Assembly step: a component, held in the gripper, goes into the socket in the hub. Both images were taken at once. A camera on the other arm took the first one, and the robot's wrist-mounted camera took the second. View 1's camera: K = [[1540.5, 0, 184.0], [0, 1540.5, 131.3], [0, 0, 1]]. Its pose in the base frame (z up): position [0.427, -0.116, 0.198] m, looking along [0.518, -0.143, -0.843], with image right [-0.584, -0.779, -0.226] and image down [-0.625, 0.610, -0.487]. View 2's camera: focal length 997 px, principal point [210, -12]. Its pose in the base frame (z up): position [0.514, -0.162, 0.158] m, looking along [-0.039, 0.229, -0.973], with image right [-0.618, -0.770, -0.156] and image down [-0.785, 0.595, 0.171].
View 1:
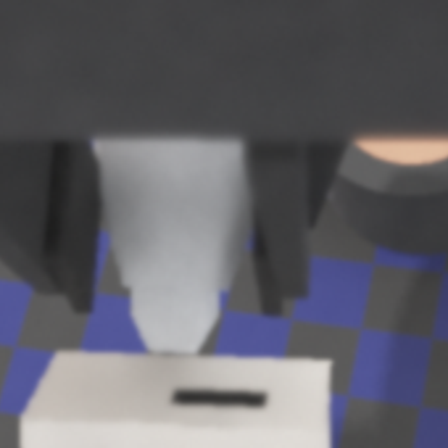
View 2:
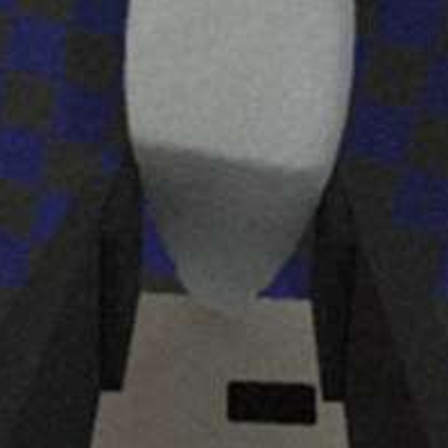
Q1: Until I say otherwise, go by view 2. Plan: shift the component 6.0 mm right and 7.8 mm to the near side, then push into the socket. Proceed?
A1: No. Swing the component's rear end 21° to the near side, pivoting on its tip. Roll it 22° counterclockwise, as seen from its rear end. Then make that move, and push it straight in.
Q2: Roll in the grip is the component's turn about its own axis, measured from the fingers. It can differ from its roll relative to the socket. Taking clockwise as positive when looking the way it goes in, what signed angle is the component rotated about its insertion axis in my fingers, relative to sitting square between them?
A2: 22°
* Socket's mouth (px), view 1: [219, 398]
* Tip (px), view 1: [172, 352]
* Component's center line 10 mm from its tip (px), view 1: [177, 241]
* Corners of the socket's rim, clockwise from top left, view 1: [175, 388], [267, 391], [264, 407], [171, 404]
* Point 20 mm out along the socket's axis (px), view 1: [218, 168]
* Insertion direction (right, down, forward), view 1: [0.01, 0.97, 0.22]
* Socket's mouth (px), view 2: [271, 402]
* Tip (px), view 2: [218, 303]
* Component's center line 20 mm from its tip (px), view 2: [230, 139]
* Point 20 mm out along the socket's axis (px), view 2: [289, 326]
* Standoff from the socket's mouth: 0.7 mm
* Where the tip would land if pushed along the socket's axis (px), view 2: [218, 306]
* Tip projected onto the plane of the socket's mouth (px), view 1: [172, 359]
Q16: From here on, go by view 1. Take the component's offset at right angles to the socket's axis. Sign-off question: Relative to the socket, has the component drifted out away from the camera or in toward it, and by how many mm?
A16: Out away from the camera, 9.0 mm
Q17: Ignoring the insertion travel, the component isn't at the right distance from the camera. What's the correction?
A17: Bring it closer to the camera.
